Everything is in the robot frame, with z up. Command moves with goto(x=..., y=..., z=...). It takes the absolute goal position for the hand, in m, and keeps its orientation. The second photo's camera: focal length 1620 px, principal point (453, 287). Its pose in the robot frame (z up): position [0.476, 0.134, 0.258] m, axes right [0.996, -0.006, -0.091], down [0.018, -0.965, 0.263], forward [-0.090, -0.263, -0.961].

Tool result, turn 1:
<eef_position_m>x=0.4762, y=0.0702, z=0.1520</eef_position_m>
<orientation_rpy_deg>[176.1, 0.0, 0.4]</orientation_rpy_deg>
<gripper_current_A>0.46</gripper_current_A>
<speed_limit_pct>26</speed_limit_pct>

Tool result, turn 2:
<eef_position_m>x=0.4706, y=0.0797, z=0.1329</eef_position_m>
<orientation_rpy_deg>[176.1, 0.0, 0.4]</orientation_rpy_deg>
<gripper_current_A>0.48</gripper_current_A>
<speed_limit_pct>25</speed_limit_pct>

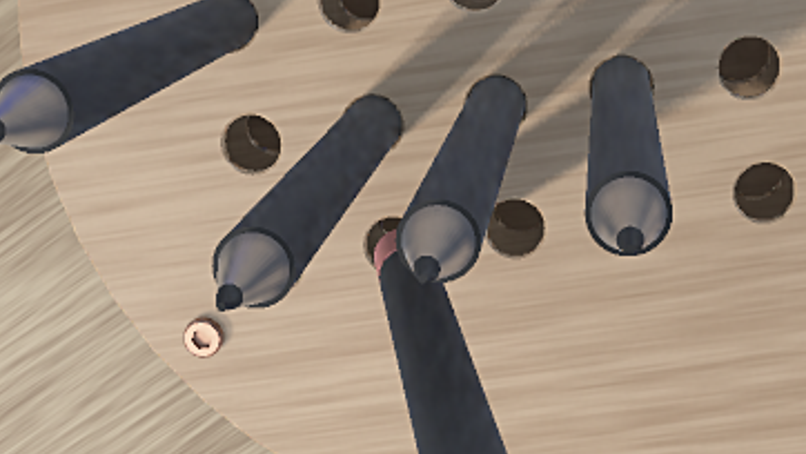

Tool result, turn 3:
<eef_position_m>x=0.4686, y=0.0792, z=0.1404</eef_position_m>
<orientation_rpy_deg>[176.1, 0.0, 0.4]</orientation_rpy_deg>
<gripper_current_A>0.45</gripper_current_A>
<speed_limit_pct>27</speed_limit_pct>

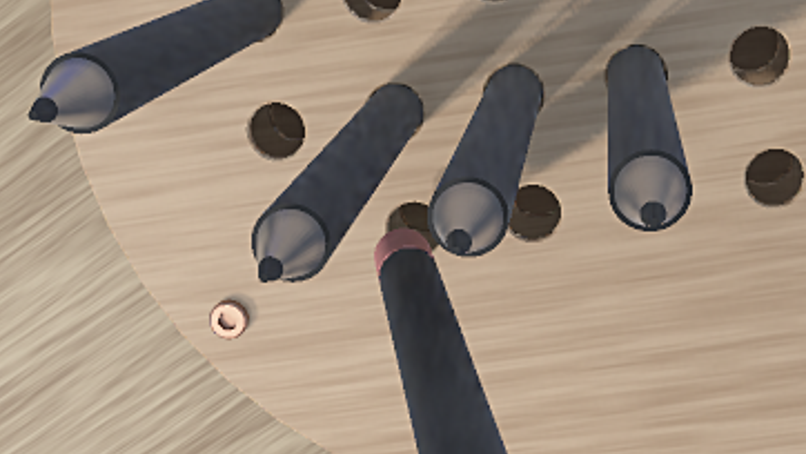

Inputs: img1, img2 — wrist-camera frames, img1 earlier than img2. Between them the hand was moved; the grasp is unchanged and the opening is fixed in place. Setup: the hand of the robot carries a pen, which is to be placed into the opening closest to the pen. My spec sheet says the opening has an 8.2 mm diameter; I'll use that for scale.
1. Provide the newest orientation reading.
[176.1, 0.0, 0.4]

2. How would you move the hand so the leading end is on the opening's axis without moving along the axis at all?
goto(x=0.4686, y=0.0791, z=0.1404)

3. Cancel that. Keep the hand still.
goto(x=0.4686, y=0.0792, z=0.1404)
